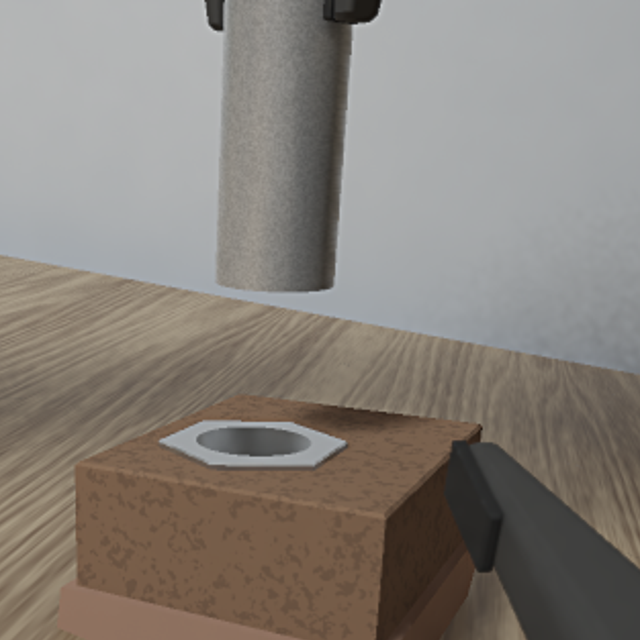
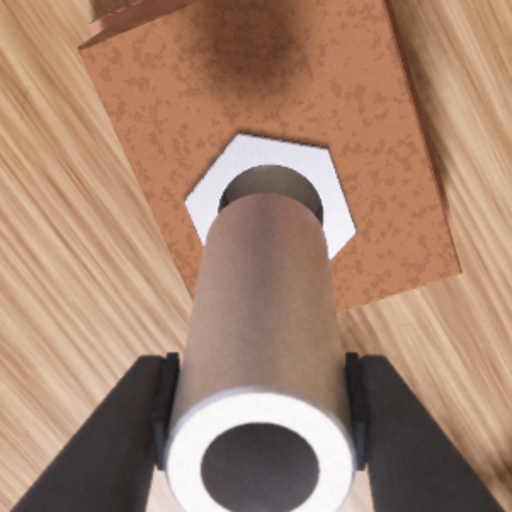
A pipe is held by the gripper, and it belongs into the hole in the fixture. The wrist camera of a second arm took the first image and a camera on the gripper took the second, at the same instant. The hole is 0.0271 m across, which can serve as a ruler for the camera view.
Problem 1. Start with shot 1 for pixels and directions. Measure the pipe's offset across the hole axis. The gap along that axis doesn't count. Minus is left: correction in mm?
-3 mm

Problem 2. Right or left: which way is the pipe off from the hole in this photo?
It's off to the right.

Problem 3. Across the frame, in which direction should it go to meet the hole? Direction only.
left

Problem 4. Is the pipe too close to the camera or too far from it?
Too far

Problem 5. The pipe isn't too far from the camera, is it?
Yes, it is.

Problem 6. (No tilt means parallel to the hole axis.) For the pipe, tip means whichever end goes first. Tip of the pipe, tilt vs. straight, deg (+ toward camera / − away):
-2°

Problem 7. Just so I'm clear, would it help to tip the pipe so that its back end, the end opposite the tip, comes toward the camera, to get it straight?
No
